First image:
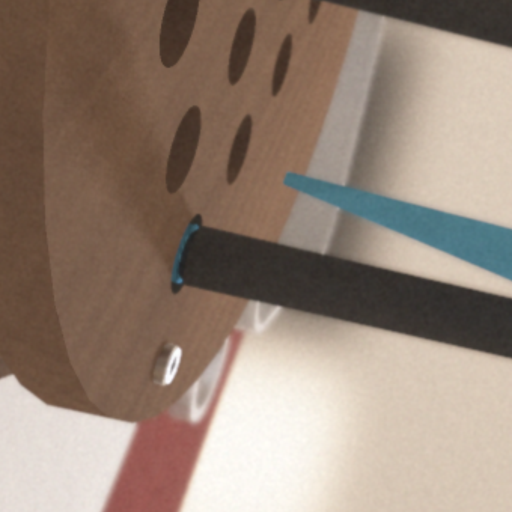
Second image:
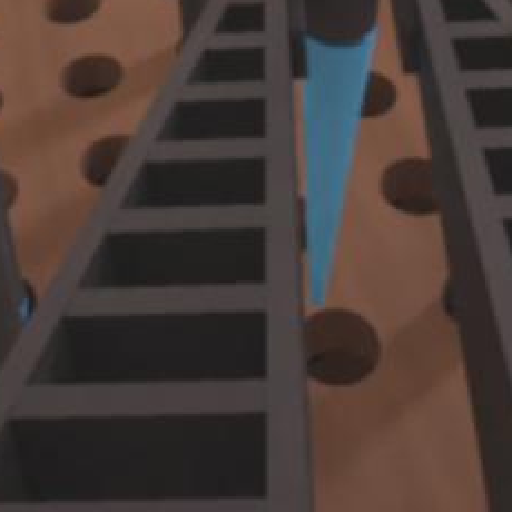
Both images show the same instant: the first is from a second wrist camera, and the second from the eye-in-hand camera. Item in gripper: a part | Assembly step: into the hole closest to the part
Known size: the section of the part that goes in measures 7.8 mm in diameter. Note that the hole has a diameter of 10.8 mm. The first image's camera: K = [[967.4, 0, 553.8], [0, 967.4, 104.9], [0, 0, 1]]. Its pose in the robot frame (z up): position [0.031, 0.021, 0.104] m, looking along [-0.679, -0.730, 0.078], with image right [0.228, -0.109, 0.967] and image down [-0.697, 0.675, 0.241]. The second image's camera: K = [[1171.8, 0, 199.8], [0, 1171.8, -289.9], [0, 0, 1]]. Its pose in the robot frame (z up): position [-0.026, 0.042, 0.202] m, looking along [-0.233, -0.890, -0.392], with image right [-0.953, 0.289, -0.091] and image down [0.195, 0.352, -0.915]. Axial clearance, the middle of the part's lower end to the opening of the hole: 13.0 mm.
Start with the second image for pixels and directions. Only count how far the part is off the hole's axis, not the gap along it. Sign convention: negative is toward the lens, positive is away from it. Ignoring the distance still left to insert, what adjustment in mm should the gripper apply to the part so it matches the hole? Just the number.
4.3

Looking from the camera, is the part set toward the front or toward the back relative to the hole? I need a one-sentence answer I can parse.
It is set toward the front.

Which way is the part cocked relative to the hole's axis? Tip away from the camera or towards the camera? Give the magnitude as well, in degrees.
0°

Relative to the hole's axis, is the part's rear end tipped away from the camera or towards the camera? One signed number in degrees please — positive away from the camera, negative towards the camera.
0

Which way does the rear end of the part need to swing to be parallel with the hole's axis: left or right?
Left

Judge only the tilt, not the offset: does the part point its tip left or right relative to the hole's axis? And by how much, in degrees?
Left, 6°
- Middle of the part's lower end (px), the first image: (285, 177)
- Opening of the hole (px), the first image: (184, 149)
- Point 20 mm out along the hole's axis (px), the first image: (350, 188)
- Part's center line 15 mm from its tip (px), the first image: (410, 219)
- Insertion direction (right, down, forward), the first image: [-0.97, -0.24, -0.08]
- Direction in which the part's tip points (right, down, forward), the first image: [-0.94, -0.33, -0.12]
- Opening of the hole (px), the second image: (336, 346)
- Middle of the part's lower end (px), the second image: (316, 300)
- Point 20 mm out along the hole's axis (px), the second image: (328, 225)
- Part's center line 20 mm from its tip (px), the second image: (326, 169)
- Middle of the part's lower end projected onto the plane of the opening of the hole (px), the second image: (321, 378)
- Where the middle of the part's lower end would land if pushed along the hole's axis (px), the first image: (171, 150)

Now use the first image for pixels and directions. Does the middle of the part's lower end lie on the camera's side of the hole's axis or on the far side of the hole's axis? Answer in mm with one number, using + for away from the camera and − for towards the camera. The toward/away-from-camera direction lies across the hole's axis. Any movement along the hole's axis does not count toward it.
-4.7

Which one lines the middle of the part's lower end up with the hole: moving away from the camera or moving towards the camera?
Away
